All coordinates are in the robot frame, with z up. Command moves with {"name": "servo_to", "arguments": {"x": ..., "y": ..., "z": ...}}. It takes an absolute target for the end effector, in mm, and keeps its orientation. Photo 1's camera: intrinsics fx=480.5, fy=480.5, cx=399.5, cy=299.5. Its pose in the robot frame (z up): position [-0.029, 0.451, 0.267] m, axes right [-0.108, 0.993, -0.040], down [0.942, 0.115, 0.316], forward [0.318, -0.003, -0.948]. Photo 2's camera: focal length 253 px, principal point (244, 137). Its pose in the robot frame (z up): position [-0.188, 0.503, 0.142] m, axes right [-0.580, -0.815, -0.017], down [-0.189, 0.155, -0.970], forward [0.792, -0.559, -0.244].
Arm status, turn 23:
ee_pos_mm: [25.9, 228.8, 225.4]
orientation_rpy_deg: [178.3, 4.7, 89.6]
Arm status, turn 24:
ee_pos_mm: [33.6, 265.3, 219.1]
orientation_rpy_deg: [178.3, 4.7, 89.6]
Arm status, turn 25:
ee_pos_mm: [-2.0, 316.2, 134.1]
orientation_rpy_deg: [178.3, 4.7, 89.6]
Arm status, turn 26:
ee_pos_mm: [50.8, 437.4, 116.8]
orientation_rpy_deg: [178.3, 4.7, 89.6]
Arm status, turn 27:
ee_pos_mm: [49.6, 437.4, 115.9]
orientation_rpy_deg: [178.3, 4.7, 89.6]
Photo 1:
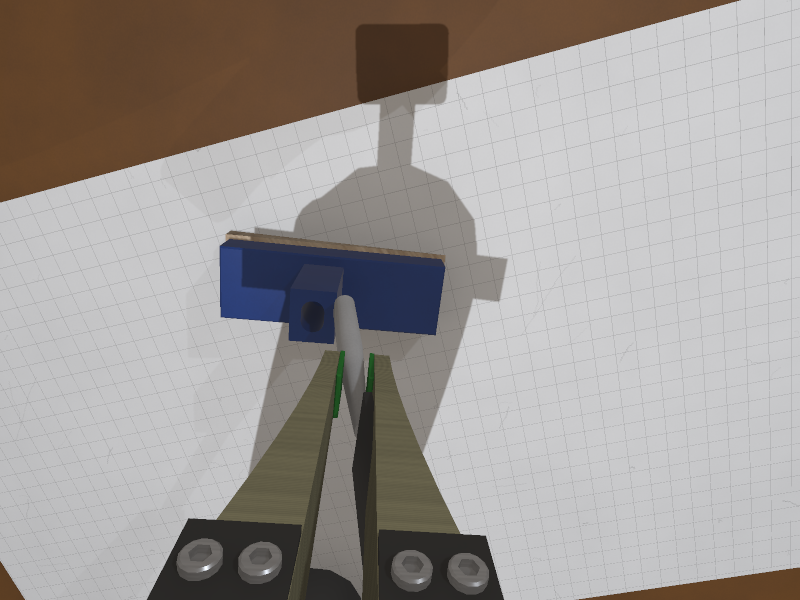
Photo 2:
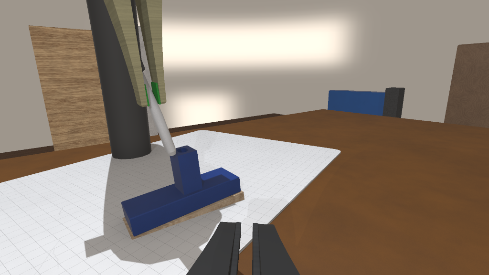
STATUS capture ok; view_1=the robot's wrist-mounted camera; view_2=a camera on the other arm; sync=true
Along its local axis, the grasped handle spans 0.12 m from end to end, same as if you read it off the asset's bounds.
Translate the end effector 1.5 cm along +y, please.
{"name": "servo_to", "arguments": {"x": 49.6, "y": 452.4, "z": 115.9}}
